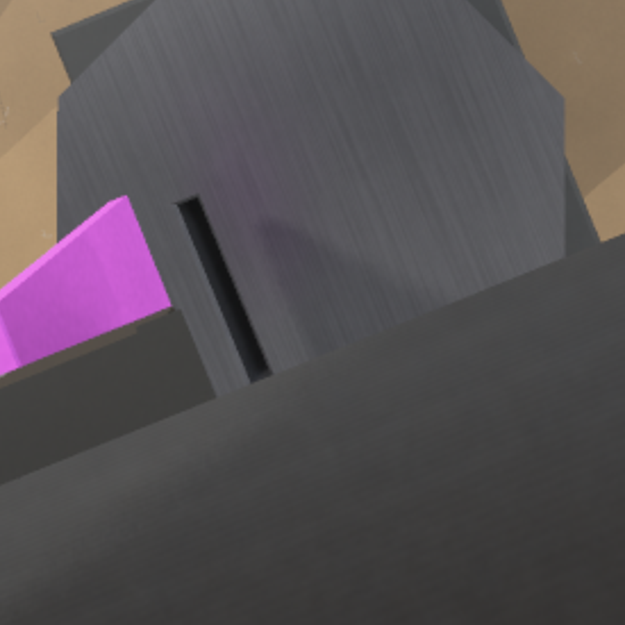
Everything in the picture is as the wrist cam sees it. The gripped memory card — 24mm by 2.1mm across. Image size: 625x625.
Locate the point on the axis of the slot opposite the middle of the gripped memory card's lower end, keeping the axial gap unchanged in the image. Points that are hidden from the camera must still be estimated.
[197, 340]
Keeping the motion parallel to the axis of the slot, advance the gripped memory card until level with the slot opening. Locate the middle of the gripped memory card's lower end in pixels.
[190, 255]
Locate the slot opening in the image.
[223, 291]
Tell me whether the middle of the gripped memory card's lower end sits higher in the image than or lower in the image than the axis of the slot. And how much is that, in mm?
Higher, 4.6 mm
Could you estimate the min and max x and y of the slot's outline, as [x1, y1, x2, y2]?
[176, 197, 271, 385]
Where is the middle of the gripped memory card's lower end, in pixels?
[159, 299]
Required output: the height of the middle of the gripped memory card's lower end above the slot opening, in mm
15.0 mm
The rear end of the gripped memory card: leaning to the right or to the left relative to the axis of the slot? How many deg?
0°
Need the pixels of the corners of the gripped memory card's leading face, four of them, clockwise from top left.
[109, 201], [127, 194], [208, 396], [191, 403]
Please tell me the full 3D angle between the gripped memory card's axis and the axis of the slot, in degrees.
0°
